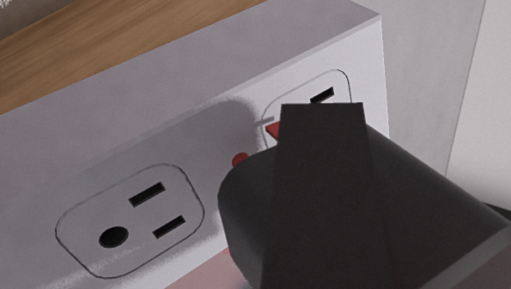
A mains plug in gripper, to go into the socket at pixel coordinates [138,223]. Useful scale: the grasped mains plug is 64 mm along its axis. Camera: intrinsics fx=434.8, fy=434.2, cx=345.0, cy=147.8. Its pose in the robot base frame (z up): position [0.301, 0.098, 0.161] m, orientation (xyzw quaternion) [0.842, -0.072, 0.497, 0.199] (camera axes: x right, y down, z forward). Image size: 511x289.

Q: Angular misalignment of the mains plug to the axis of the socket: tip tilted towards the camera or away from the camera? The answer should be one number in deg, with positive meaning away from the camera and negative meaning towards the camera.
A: 2.1
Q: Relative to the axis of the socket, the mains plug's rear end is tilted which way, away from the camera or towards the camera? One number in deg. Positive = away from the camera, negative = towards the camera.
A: -2.1
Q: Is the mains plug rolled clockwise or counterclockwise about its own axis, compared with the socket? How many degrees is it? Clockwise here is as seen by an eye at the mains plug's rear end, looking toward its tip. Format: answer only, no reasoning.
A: 9.6° clockwise
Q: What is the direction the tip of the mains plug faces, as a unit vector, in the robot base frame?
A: [0.37, 0.12, -0.92]
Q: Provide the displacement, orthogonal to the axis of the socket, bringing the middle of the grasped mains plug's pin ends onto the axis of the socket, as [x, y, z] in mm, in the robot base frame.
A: [-27.1, -14.4, -12.9]
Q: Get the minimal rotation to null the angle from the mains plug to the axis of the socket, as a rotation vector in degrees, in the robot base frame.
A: [2, 1, 1]
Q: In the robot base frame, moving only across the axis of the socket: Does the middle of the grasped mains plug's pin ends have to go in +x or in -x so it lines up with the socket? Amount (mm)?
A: 27.1 mm -x
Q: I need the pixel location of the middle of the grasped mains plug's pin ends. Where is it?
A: (260, 151)
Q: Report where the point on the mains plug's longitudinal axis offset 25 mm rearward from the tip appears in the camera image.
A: (314, 204)
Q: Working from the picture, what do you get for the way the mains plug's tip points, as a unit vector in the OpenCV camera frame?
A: [-0.60, -0.47, 0.65]
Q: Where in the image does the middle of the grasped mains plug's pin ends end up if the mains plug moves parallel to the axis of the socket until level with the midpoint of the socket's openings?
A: (255, 146)
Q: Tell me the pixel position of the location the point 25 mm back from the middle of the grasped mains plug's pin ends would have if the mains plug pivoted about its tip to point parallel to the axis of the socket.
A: (315, 207)
